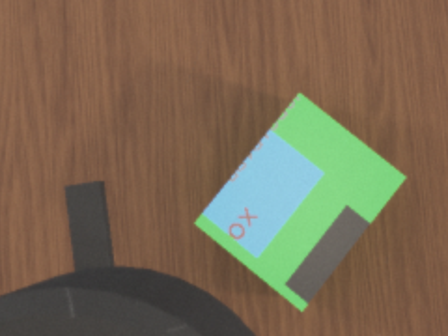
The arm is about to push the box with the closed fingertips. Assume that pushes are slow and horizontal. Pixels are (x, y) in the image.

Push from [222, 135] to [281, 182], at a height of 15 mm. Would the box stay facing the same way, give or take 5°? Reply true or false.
true

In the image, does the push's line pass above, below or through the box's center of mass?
Through it

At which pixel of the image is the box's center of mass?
[300, 199]

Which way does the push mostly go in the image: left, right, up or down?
right
